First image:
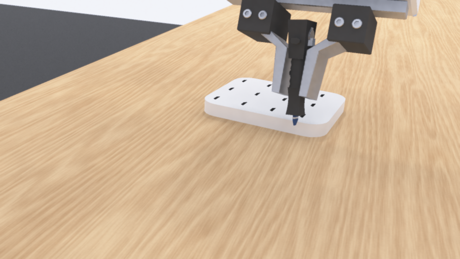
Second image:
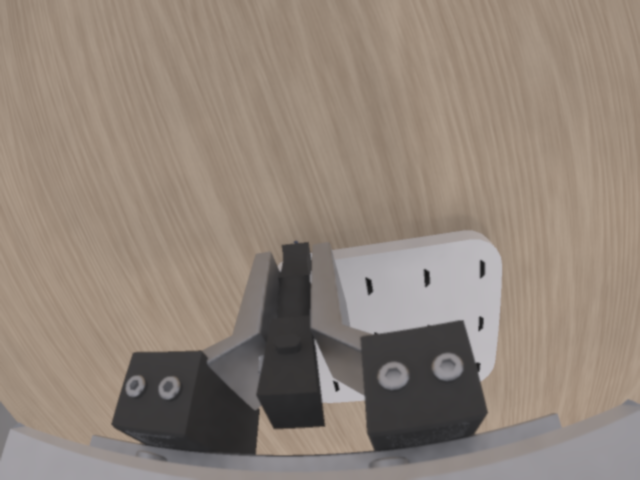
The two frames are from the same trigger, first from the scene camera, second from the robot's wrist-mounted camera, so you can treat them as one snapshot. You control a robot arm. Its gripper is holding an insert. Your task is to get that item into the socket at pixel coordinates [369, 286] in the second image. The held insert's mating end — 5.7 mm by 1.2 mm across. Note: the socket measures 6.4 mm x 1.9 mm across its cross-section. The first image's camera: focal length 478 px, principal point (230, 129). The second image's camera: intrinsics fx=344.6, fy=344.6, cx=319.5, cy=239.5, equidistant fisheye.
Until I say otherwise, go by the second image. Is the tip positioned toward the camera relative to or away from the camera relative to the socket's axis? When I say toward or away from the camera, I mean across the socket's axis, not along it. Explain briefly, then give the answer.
The second image: tip at (297, 243), socket at (369, 286)
The first image: tip at (294, 125), socket at (272, 109)
Let g be the gap along the axis, d the offset away from the second image's camera, and s the offset to the right in the second image
s ≈ -22.5 mm
In the second image it looks -12.4 mm out along the axis: 0.5 g + 0.85 d + 0.19 s = -12.4
In the first image it looks -7.0 mm out along the axis: 0.94 g + 0.27 d + 0.21 s = -7.0
Solving: g = 0.4 mm, d = -9.8 mm
So: Toward

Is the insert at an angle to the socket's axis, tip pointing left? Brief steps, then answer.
Tip at (297, 243)
50 mm back along its center line: (293, 404)
If it were straight, that would be at (243, 365)
The difference has a component of 51.0 px right
At about 5.96 px/mm, that's 51.0 / 5.96 = 8.6 mm
Its tail end leans asin(8.6 / 50) = 10° that way, so its tip points left
So: Yes

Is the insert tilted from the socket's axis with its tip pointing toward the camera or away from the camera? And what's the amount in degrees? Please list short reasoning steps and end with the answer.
If it were straight, the insert would be seen about 25° from end-on
It's seen about 35° from end-on
Its tail end leans 35 - 25 = 10° away from the camera, so its tip points toward the camera
So: Toward, 10°
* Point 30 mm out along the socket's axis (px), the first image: (277, 55)
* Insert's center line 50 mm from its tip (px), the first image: (302, 24)
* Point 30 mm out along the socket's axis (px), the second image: (370, 353)
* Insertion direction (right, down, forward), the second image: [0.11, -0.38, 0.92]
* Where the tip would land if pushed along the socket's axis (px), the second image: (297, 243)
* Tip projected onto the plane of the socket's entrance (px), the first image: (294, 125)

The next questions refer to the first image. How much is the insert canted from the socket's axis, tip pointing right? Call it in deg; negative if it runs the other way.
2
